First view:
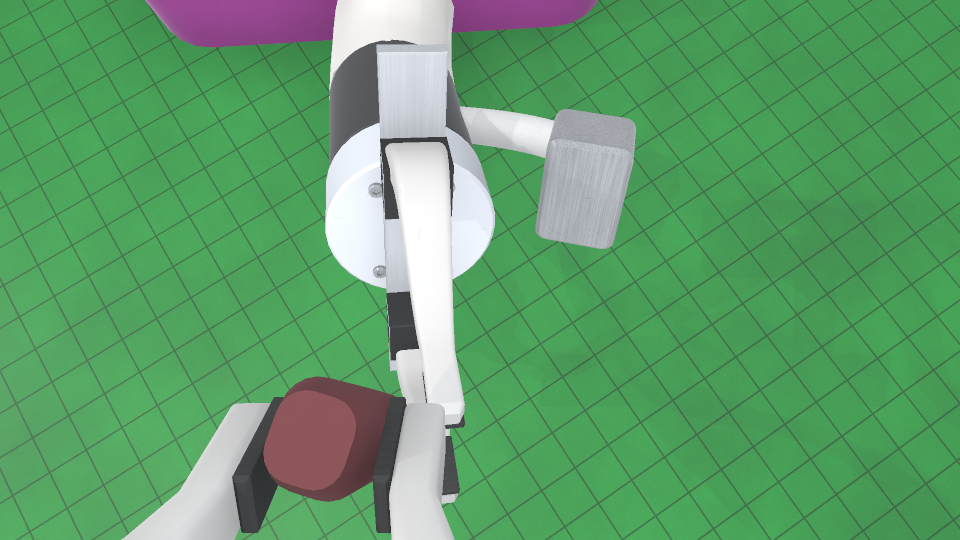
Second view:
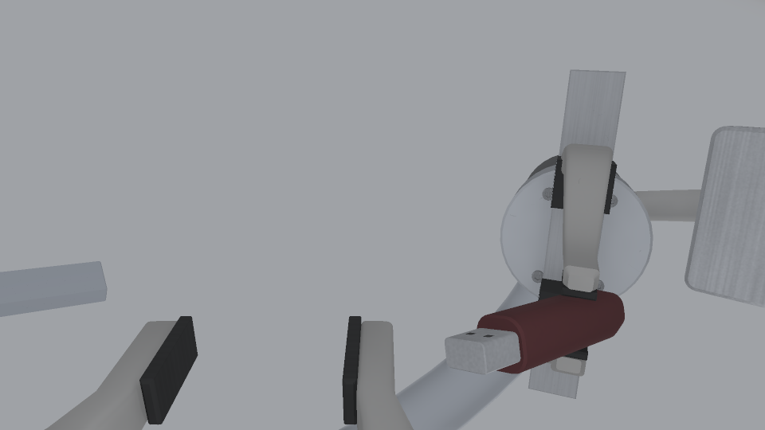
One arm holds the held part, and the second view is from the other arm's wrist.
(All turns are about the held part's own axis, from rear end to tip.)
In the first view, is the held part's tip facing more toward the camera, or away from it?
away
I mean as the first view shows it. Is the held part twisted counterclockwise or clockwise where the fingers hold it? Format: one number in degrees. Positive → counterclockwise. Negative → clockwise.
-16.7
